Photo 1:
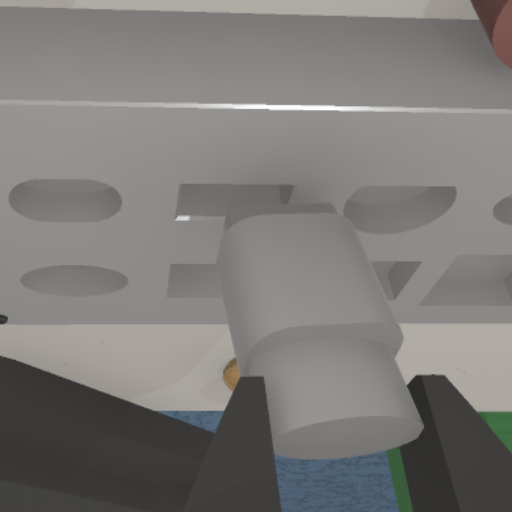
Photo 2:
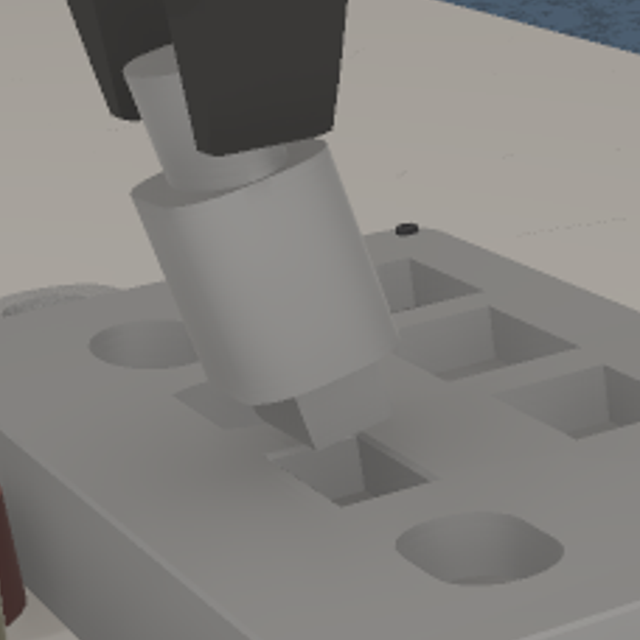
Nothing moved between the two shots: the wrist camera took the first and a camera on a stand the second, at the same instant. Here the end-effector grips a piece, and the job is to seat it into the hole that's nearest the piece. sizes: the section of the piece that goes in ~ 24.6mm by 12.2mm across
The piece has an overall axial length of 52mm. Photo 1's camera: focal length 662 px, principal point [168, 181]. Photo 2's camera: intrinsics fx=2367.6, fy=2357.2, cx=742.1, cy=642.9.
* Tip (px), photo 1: [274, 222]
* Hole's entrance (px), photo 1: [235, 203]
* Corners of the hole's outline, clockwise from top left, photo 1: [182, 185], [295, 186], [283, 219], [178, 218]
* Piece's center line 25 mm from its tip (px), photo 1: [304, 310]
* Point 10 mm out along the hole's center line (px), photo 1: [239, 239]
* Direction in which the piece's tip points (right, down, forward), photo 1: [-0.12, -0.67, 0.73]
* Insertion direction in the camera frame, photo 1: [-0.03, -0.80, 0.60]
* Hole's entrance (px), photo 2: [350, 466]
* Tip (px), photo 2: [326, 418]
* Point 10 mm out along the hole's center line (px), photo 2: [338, 397]
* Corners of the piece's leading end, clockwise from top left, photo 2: [261, 419], [334, 386], [393, 416], [317, 451]
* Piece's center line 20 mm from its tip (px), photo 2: [273, 285]
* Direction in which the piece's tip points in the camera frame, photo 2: [0.28, 0.86, 0.43]
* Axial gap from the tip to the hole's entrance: 4.5 mm
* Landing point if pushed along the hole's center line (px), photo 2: [331, 448]
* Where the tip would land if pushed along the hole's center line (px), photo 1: [272, 206]
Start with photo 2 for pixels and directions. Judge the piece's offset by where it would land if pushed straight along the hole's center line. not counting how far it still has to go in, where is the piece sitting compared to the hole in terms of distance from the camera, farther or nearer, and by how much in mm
farther, 8.7 mm
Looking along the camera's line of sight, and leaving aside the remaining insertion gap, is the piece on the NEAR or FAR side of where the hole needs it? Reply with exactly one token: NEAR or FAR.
FAR
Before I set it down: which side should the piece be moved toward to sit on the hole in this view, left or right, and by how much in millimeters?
Right, 2.1 millimeters
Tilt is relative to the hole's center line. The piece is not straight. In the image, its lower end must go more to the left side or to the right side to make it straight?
left
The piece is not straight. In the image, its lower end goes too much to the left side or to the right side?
right
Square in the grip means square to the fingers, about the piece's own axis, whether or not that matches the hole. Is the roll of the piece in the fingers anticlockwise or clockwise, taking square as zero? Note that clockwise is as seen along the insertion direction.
Clockwise
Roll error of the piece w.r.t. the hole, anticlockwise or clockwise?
Clockwise
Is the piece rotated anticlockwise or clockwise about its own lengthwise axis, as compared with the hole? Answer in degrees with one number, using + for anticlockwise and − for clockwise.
-2
